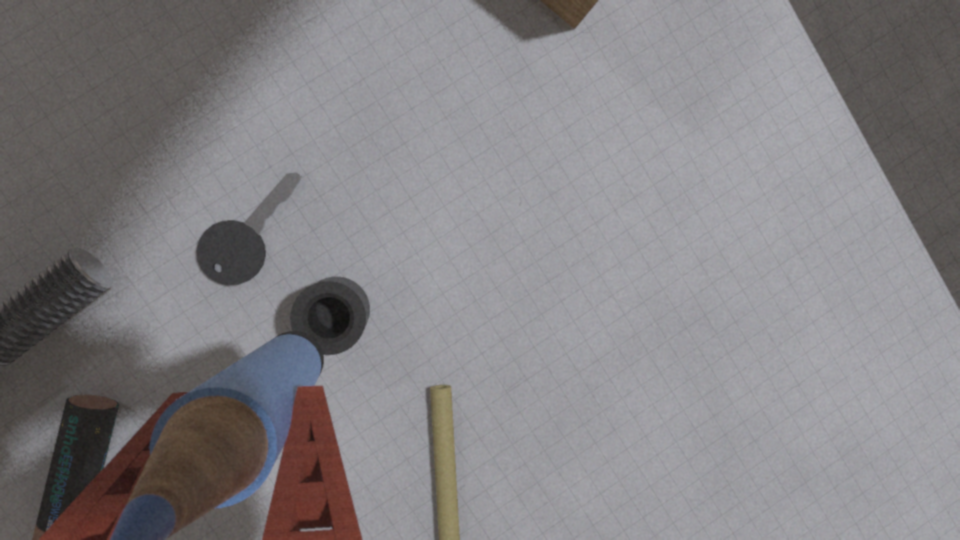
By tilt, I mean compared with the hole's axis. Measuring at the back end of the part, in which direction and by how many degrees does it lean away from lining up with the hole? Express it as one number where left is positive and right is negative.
-3°
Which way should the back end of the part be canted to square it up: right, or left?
It should be canted left.
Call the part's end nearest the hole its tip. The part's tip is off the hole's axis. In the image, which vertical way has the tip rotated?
Down
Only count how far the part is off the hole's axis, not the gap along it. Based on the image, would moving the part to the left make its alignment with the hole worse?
No
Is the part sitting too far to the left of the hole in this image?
No
